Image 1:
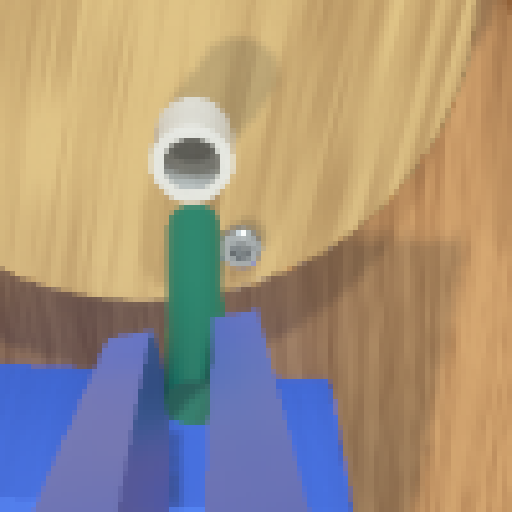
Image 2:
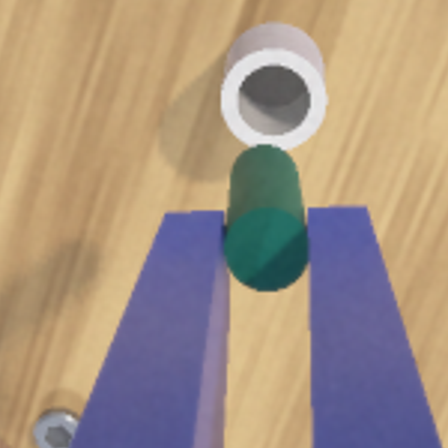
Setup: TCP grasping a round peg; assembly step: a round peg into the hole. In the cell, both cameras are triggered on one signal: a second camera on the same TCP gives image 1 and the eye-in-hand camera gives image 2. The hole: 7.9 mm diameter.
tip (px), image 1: (194,225)
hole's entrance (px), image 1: (191,164)
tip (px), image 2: (264,178)
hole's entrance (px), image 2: (273,100)
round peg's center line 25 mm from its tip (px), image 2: (266,235)
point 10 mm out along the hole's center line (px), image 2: (273,130)
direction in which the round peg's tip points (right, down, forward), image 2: [-0.12, -0.15, 0.98]
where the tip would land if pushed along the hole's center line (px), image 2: (266,109)
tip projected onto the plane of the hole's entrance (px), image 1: (196,157)
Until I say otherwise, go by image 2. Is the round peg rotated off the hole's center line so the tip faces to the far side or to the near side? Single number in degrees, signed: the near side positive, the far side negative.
-10
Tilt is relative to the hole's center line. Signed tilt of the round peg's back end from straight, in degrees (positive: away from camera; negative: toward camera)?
-10°
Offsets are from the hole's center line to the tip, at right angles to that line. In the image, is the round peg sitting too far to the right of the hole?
No
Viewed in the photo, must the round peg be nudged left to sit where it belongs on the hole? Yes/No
No
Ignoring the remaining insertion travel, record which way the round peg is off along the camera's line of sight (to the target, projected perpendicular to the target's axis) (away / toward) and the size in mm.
Away, 0.9 mm
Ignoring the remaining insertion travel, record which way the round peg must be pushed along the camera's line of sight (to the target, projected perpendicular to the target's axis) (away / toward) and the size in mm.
Toward, 0.9 mm
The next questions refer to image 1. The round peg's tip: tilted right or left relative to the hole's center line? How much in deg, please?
left, 1 degree
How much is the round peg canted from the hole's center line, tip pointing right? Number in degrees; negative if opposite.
-1
